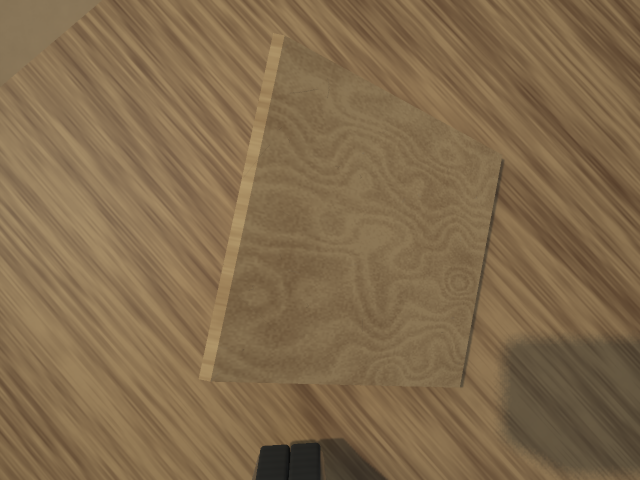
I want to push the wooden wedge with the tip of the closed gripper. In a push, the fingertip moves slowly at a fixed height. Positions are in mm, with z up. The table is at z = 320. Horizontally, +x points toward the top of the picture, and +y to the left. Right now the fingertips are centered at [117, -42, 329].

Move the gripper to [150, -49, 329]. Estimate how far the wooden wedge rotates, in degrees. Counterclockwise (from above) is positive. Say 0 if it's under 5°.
0
